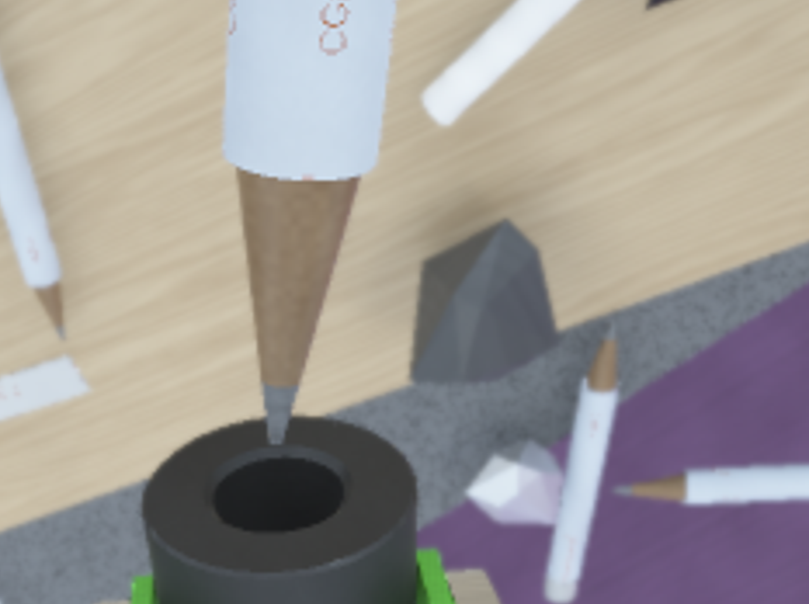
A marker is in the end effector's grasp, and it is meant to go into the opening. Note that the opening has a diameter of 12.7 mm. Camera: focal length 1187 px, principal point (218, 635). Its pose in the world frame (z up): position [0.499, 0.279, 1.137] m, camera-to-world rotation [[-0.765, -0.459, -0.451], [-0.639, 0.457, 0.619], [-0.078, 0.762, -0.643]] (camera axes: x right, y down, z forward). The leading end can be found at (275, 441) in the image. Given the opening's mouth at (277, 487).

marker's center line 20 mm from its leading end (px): (294, 220)
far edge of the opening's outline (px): (274, 450)
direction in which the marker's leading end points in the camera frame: [-0.04, 0.78, 0.62]
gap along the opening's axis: 6.4 mm
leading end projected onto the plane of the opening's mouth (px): (280, 498)
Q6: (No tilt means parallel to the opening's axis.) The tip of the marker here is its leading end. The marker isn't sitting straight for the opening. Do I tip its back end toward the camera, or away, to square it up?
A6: Toward
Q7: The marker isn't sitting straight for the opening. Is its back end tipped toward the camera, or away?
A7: Away
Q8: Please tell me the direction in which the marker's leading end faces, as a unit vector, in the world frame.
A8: [-0.61, 0.77, 0.20]
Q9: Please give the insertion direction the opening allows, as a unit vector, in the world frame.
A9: [-0.72, 0.68, 0.13]
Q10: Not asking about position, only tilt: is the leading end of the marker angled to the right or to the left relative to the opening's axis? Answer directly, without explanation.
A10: left
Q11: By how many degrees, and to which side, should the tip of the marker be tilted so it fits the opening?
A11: 9° to the right
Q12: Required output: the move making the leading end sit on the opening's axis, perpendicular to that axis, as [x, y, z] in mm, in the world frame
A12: [0.1, 0.4, -1.8]
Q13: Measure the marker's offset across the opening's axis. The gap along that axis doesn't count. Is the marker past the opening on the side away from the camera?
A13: No
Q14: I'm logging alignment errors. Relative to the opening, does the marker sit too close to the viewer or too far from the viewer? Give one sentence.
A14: It sits too close to the viewer.
